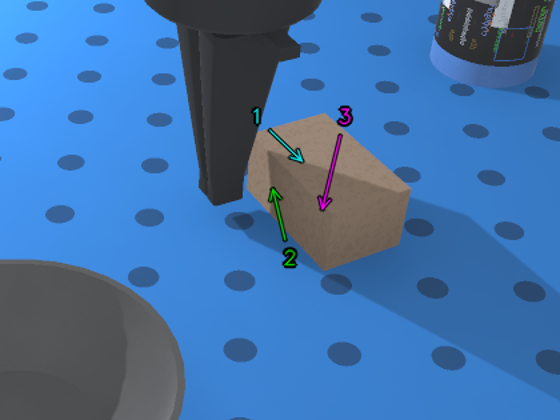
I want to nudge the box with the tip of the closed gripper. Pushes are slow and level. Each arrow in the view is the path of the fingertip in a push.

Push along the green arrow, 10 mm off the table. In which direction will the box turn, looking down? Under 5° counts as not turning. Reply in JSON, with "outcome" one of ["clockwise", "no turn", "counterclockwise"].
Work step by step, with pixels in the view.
The push goes from (285, 240) to (272, 189).
In the view, it goes mostly up.
The center of mass is at (324, 188). Projected to the push's height, it's at (322, 200).
The push's line passes left of the center of mass.
Pushing up, left of the center of mass, turns it clockwise.
Answer: {"outcome": "clockwise"}
